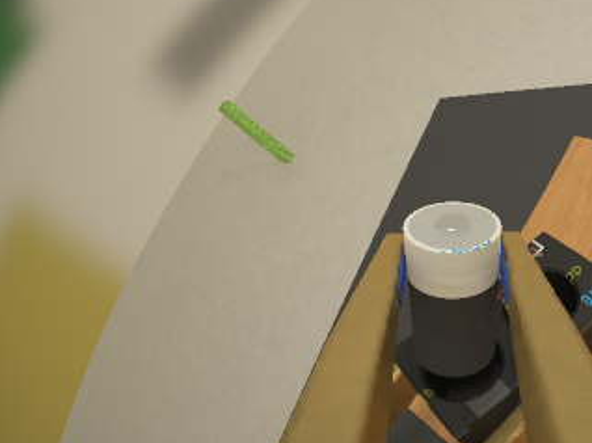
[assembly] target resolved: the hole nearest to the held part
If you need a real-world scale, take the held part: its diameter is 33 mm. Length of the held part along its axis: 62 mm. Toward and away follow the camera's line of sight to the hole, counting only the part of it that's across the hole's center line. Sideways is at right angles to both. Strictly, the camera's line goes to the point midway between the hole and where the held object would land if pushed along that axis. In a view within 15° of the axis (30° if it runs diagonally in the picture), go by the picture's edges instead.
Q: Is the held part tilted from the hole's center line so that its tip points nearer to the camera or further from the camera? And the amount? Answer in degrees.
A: 5° nearer
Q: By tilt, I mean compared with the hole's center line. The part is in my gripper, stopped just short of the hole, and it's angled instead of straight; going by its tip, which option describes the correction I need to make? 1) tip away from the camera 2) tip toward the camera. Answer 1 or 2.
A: 1
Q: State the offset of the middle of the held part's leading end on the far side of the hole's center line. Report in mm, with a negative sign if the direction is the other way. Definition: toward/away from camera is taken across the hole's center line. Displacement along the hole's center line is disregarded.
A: 3.9
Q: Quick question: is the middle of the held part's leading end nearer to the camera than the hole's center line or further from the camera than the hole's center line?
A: Further
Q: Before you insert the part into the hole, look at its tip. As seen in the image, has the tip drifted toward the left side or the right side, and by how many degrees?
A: The left side, 20 degrees
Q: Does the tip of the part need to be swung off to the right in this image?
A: Yes.
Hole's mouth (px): (461, 363)
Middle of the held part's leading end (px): (454, 347)
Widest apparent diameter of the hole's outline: 80 px
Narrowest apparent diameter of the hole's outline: 66 px
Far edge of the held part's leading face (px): (437, 323)
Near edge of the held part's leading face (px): (473, 374)
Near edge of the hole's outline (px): (481, 392)
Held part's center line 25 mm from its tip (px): (453, 304)
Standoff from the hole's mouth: 8.0 mm
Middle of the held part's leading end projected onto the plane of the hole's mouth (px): (460, 355)
